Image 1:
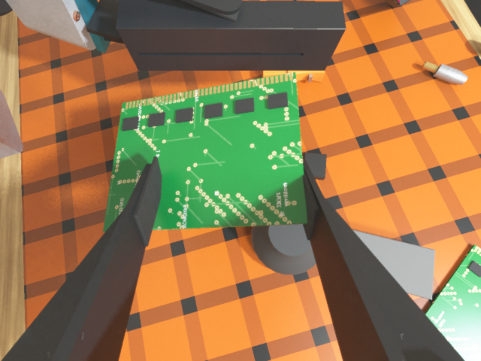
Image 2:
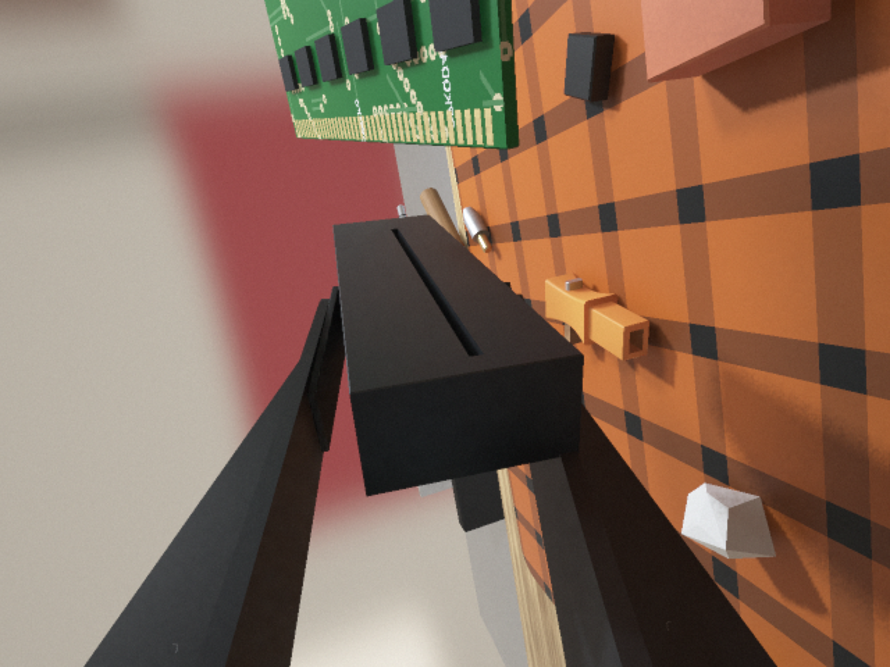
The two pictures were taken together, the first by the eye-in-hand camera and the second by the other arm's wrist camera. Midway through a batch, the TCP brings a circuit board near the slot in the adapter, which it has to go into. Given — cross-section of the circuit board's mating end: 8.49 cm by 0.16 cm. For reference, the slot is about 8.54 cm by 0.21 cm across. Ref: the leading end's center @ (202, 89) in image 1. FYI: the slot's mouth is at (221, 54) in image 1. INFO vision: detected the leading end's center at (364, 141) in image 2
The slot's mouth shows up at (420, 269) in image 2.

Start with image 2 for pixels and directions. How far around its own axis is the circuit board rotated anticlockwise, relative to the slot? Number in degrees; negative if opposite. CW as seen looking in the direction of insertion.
17
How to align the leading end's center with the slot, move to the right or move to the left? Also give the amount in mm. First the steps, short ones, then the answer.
Leading end at (364, 141), slot at (420, 269)
Gap along the axis ≈ 26.2 mm
Pushed straight in, it lands at (381, 287)
Its miss has a component of 40.2 px to the left
Scale that way ≈ 4.99 px/mm
Offset = 40.2 / 4.99 = 8.1 mm
Final answer: 8.1 mm right
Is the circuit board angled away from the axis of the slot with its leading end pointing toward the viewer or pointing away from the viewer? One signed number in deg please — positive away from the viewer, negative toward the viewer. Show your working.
If it were straight, the circuit board would be seen about 87° from end-on
It's seen about 86° from end-on
Its tail end leans 87 - 86 = 1° toward the viewer, so its leading end points away from the viewer
Final answer: 1
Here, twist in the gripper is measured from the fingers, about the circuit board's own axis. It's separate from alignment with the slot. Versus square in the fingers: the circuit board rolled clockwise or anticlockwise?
Anticlockwise
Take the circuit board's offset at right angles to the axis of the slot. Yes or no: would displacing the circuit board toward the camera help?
No
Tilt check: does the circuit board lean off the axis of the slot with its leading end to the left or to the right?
Right
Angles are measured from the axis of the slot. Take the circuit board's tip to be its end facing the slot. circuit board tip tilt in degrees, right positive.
4
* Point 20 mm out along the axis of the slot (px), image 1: (221, 88)
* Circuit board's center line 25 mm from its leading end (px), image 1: (200, 138)
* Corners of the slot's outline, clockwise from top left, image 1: (140, 53), (300, 53), (299, 56), (142, 55)
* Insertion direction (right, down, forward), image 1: [-0.02, -0.97, 0.25]
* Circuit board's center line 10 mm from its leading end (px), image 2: (352, 75)
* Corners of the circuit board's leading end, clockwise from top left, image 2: (299, 138), (305, 137), (508, 146), (495, 149)
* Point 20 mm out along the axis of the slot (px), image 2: (411, 169)
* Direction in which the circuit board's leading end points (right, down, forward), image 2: [0.12, 0.89, 0.44]
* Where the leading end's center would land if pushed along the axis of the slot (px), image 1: (203, 41)
